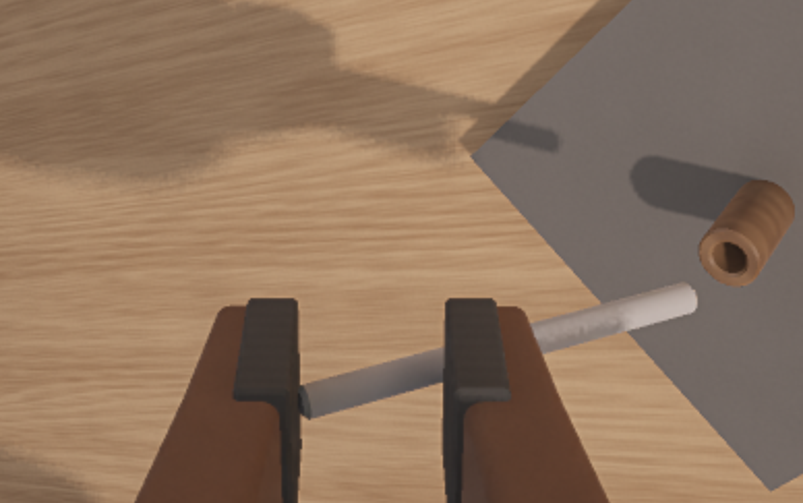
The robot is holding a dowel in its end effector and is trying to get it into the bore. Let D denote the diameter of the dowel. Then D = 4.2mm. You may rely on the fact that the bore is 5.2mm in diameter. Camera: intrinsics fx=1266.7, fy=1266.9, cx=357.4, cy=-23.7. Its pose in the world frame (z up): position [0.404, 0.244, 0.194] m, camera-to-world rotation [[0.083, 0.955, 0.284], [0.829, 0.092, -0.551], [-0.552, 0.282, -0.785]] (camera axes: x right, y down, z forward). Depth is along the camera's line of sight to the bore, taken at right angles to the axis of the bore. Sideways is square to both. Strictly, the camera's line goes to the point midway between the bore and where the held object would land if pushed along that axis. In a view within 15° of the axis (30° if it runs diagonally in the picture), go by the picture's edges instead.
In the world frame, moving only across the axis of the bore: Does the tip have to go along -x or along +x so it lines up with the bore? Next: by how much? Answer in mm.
3 mm +x
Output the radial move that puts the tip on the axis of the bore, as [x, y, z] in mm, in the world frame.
[3.1, -0.4, 0.0]
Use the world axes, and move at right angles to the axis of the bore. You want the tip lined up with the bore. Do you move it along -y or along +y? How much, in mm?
0 mm
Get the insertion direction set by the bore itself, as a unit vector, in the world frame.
[0.00, 0.00, -1.00]
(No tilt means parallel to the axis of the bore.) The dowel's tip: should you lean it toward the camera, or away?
away
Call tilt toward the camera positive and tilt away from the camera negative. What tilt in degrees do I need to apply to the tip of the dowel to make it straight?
-15°
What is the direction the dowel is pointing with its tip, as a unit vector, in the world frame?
[0.05, 0.55, -0.83]
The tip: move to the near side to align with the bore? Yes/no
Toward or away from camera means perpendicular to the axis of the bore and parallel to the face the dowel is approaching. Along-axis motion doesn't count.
no
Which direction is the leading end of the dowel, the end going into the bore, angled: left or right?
right
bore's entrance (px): x=728, y=258
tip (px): x=691, y=296
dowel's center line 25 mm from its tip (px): x=535, y=339
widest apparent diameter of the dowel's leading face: 22 px
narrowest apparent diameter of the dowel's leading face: 11 px
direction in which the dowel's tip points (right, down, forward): [0.92, -0.13, 0.36]
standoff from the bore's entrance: 17 mm
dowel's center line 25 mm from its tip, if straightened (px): x=621, y=392
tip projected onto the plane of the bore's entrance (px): x=730, y=241
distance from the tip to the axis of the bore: 3 mm
